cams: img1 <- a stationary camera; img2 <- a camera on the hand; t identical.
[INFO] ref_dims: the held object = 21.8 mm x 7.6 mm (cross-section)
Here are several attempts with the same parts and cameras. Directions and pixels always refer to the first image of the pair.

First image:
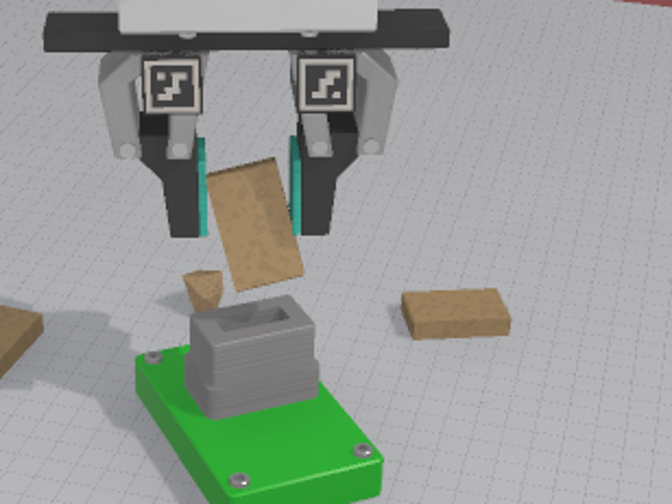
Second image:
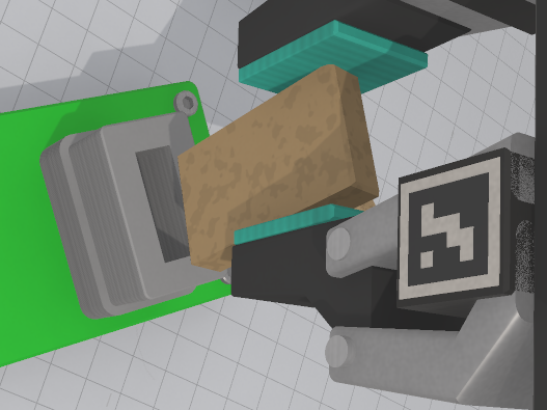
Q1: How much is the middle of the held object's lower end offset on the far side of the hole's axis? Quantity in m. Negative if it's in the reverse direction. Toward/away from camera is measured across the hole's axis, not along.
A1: -0.002

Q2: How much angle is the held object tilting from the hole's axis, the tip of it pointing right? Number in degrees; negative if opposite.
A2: 15.7

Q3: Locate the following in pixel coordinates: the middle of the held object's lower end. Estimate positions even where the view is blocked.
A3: x=270, y=281

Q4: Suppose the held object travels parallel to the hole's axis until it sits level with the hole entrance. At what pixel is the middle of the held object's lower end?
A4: x=269, y=321

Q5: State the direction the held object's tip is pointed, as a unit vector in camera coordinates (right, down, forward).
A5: [0.24, 0.89, 0.39]

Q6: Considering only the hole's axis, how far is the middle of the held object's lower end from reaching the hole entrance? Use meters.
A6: 0.015 m

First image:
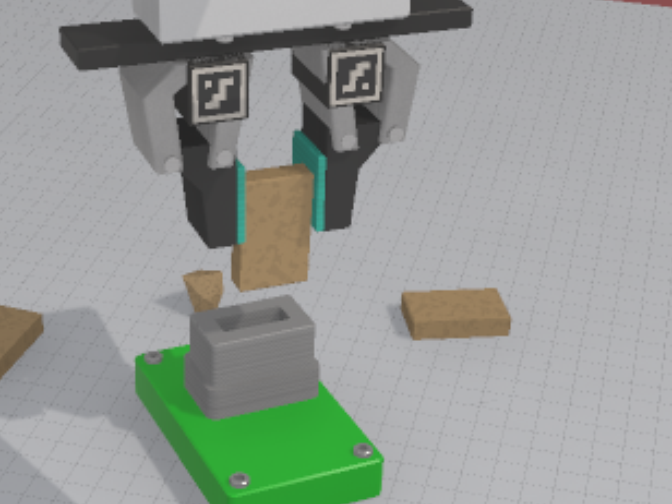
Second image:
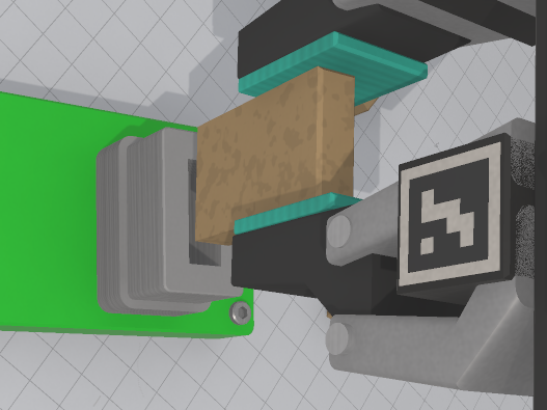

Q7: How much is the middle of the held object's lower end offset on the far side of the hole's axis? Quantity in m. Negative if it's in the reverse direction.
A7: -0.011

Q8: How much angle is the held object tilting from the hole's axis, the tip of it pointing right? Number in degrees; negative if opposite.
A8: -1.0

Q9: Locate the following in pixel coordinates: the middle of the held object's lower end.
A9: x=269, y=281

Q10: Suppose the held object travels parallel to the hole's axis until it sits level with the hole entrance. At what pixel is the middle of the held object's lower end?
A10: x=267, y=337

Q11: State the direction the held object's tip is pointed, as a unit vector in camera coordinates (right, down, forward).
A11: [-0.06, 0.79, 0.60]

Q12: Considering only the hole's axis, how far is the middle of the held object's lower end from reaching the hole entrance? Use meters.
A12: 0.020 m

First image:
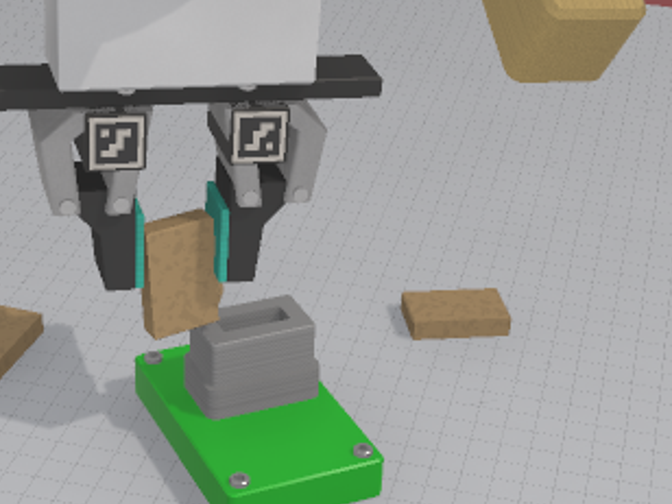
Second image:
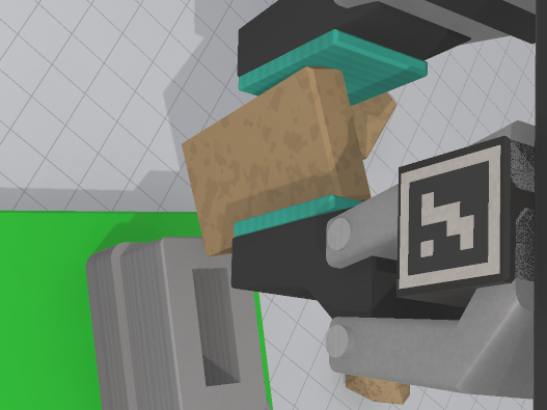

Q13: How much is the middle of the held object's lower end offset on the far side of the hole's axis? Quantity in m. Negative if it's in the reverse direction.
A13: -0.010

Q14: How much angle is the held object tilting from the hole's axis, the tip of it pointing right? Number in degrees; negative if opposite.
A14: 2.8

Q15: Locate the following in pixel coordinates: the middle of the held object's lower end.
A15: x=181, y=326

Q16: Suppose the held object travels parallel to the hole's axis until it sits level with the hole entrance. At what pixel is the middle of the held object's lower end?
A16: x=181, y=334

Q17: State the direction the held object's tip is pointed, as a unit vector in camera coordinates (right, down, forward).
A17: [0.01, 0.80, 0.60]

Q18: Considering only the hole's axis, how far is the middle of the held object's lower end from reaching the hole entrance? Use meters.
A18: 0.003 m
